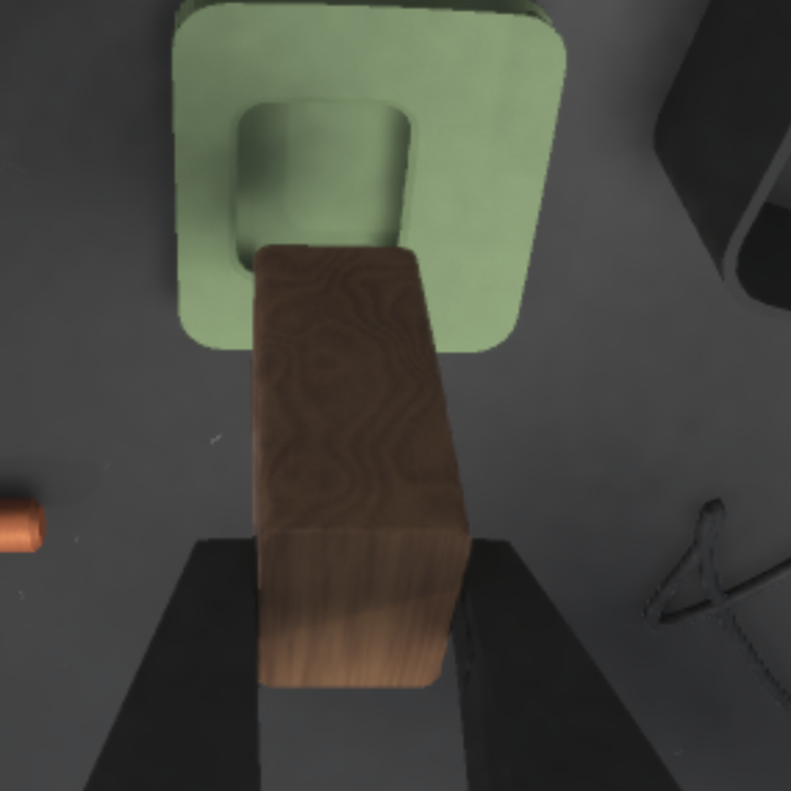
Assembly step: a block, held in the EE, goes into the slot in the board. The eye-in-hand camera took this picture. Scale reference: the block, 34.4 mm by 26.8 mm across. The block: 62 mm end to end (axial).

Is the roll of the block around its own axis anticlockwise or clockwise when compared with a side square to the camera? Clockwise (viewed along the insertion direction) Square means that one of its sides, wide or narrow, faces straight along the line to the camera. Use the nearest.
Clockwise

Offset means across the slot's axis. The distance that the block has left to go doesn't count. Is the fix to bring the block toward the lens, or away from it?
Toward the lens, 2.2 mm.

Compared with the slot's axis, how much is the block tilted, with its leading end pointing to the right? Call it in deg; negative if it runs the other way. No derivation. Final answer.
0.4
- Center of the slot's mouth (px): (321, 195)
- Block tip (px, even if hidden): (330, 326)
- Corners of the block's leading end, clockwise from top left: (257, 244), (416, 248), (395, 400), (253, 399)
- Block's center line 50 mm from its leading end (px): (351, 547)
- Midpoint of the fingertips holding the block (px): (351, 554)
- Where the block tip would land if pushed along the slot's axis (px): (316, 205)
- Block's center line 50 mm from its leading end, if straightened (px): (353, 547)
